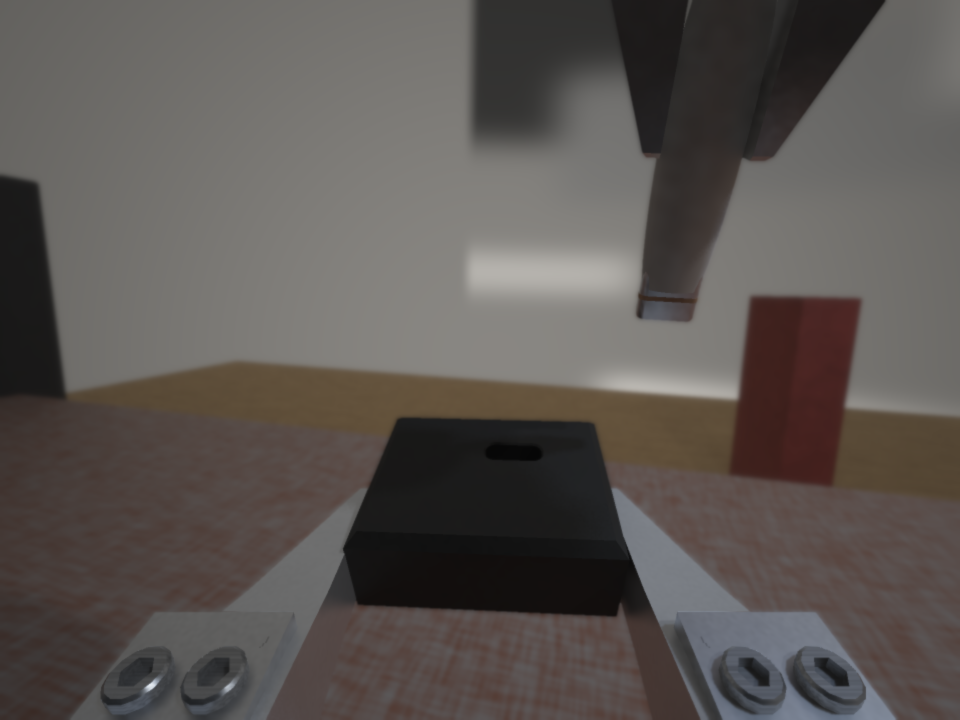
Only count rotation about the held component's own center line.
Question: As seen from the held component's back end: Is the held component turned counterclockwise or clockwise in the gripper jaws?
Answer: counterclockwise
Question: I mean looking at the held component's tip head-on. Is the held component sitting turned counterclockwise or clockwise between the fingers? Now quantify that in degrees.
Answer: 7.1° clockwise
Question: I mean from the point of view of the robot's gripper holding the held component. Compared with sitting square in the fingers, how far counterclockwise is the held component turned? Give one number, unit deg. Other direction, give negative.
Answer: +7.1
